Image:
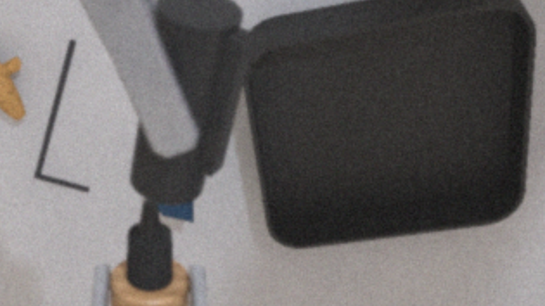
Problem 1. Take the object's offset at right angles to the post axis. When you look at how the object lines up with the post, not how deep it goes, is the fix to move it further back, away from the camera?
Yes
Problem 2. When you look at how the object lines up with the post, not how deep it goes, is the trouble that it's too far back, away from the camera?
No
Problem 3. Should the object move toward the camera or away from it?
away
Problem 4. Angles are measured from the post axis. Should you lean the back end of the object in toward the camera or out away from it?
away
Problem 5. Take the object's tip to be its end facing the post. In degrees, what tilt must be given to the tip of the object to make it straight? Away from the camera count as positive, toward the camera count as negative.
-4°
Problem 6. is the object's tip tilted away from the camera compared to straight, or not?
yes
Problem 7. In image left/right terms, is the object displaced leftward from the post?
No
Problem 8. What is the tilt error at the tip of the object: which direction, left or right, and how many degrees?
Left, 8°
